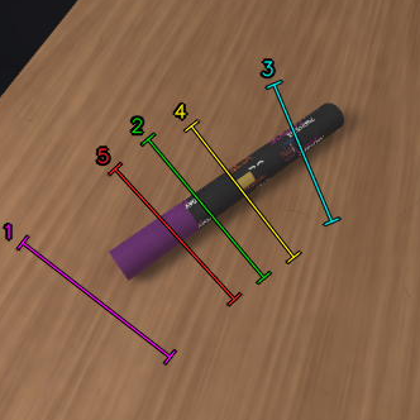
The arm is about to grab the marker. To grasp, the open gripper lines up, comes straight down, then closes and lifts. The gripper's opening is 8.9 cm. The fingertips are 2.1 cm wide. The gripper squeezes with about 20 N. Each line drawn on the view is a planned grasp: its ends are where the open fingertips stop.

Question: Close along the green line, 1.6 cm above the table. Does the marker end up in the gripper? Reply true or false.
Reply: false
